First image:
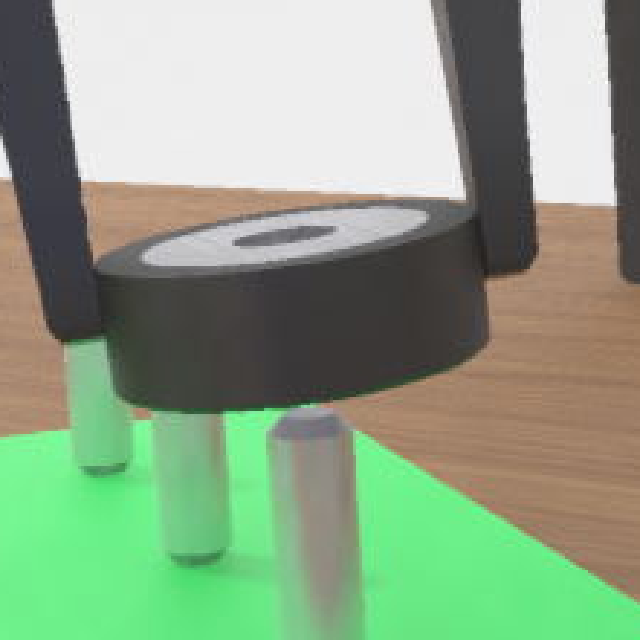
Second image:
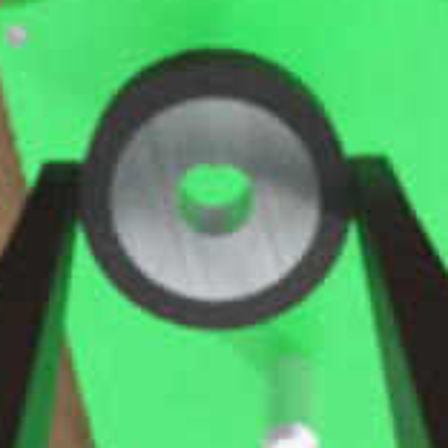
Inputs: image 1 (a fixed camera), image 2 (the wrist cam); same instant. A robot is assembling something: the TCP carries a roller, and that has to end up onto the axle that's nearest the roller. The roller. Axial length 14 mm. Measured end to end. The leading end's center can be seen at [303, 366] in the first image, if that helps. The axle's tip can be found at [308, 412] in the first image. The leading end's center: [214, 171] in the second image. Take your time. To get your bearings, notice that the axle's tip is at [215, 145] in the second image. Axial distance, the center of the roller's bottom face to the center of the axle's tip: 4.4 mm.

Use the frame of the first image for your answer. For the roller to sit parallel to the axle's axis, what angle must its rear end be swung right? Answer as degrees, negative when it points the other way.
5
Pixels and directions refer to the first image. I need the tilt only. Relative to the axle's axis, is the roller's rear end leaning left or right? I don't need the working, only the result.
Left
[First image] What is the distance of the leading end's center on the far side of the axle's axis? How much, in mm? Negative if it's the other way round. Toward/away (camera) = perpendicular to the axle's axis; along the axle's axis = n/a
3.0
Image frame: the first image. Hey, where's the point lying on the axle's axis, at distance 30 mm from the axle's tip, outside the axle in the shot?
[290, 130]
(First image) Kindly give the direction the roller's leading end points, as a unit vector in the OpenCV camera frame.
[0.14, 0.98, 0.16]
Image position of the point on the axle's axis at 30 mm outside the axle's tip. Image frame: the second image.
[199, 206]
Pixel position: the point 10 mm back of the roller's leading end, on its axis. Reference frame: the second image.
[214, 191]
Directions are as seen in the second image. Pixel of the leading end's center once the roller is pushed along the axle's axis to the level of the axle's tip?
[216, 162]
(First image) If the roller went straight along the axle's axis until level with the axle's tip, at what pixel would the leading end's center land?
[305, 407]
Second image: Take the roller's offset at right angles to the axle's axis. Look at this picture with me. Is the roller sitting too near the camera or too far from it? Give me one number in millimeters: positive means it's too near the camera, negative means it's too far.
-2.9 mm
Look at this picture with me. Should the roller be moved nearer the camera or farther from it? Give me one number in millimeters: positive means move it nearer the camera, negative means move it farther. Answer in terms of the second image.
+2.9 mm
